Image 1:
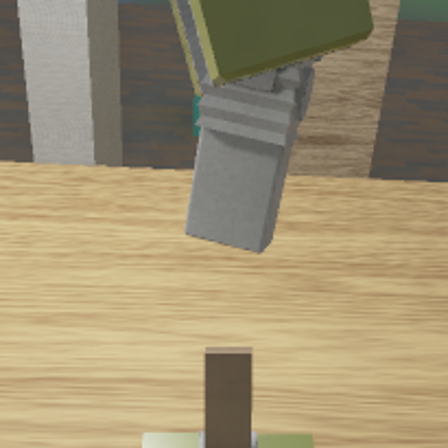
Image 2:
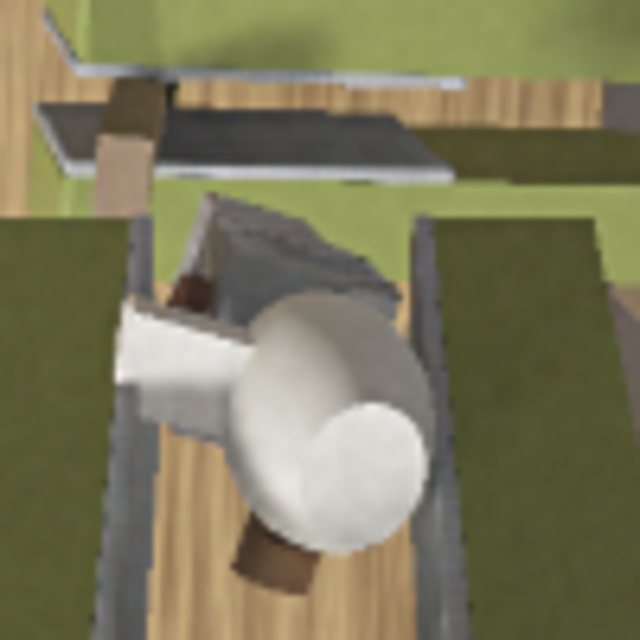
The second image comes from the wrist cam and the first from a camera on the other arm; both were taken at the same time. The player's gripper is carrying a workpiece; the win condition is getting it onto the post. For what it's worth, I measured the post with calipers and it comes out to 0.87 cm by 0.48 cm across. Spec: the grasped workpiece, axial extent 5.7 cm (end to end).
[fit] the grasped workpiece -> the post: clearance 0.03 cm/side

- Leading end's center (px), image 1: (228, 238)
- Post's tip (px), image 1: (228, 350)
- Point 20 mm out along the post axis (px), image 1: (229, 238)
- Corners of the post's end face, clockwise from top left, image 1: (205, 347), (252, 347), (252, 354), (204, 353)
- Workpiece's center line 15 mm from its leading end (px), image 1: (246, 143)
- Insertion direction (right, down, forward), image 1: [-0.01, 0.95, 0.31]
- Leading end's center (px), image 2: (233, 281)
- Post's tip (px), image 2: (121, 183)
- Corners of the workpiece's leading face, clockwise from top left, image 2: (204, 188), (311, 221), (261, 373), (154, 342)
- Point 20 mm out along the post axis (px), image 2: (104, 261)
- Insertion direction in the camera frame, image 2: [-0.02, -0.26, 0.96]
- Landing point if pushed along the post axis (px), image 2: (238, 197)
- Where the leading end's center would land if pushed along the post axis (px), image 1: (227, 365)
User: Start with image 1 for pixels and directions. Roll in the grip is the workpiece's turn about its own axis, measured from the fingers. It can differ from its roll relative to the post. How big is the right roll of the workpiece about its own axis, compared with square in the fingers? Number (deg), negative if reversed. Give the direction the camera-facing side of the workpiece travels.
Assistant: -18
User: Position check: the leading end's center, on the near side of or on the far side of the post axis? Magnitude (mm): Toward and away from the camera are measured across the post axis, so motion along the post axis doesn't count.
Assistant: 10.5 mm to the near side
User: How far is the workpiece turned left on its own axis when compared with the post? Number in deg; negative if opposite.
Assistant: 13
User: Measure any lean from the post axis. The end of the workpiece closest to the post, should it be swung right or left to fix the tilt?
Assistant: It should be swung right.
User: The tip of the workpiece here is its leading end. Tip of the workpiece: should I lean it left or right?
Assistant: Right.
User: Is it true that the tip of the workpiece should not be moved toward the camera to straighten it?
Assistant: No
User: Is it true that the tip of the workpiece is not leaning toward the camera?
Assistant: Yes
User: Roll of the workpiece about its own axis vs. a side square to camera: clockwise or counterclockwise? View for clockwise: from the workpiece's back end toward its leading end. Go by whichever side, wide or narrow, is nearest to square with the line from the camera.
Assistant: Clockwise
